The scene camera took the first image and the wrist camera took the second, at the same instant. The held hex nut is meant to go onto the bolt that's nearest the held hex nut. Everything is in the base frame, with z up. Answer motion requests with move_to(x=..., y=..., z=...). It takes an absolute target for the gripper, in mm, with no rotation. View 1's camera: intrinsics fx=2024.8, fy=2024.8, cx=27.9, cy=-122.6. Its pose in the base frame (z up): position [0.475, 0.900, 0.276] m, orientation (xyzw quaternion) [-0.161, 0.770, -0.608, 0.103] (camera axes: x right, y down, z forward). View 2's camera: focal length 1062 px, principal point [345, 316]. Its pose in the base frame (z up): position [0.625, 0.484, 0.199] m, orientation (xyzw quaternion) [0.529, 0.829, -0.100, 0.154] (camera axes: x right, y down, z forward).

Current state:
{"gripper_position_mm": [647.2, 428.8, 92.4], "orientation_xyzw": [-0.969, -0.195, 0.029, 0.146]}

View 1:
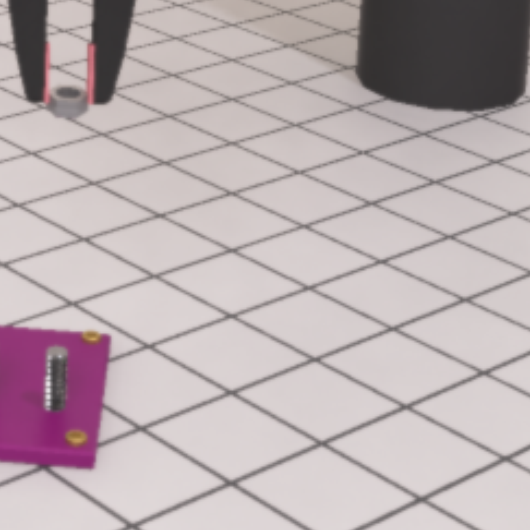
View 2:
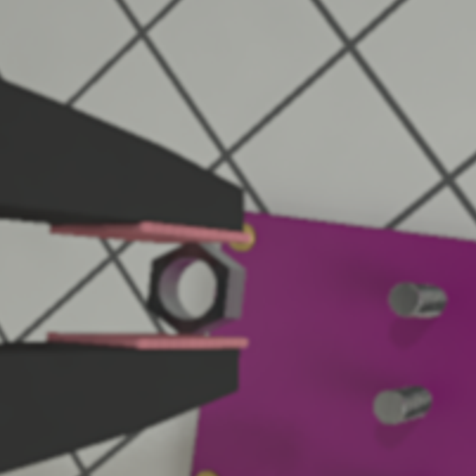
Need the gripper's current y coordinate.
428.8 mm

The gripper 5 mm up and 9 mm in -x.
move_to(x=638.2, y=428.8, z=97.4)

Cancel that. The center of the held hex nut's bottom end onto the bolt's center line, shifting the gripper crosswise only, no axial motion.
move_to(x=646.2, y=430.9, z=92.4)
